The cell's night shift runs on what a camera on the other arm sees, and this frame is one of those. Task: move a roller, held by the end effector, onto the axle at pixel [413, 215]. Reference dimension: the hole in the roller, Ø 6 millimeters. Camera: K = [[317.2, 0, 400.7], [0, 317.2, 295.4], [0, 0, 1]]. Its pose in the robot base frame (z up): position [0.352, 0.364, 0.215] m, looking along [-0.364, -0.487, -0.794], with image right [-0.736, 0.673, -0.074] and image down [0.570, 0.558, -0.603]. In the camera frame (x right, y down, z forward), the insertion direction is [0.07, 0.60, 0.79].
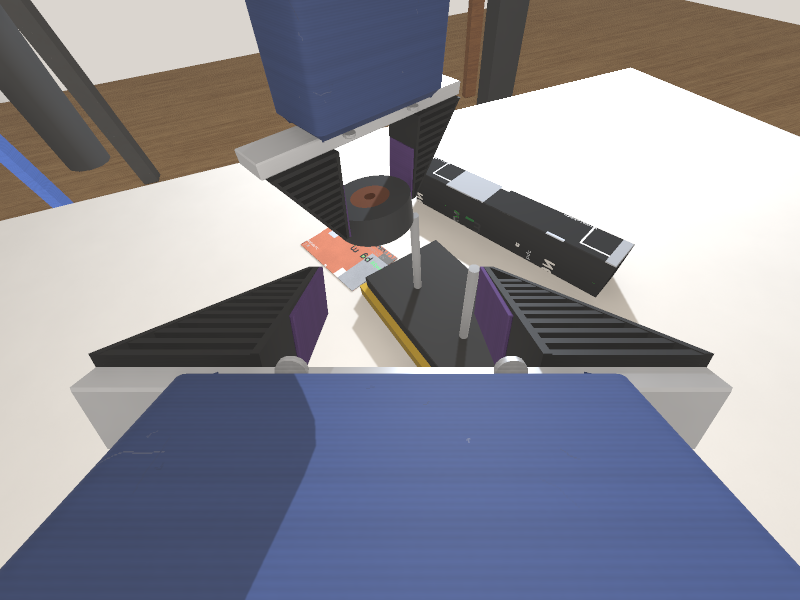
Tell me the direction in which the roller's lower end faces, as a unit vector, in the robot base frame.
[0.01, 0.09, -1.00]

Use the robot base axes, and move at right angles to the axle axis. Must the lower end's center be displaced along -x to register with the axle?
Yes

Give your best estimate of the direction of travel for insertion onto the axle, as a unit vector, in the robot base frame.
[0.00, 0.00, -1.00]

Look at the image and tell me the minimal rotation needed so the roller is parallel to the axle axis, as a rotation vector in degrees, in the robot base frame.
[-5, 0, 0]

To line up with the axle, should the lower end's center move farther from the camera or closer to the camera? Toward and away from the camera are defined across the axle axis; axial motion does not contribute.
Farther

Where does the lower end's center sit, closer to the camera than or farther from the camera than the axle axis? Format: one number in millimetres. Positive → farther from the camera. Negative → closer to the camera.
-15.1

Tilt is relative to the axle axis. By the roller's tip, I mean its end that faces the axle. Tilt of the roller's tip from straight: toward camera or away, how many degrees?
Toward, 4°

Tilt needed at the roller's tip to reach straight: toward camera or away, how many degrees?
Away, 4°

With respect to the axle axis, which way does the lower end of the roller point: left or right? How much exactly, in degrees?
Right, 3°

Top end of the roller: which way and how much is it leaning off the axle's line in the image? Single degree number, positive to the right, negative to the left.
-3°
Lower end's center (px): [375, 222]
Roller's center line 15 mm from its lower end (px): [370, 198]
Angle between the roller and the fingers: 9°
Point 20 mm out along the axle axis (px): [412, 186]
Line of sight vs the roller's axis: 55°
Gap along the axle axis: 9.9 mm
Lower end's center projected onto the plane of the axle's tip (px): [378, 236]
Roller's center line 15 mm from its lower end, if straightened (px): [371, 199]
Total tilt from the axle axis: 5°
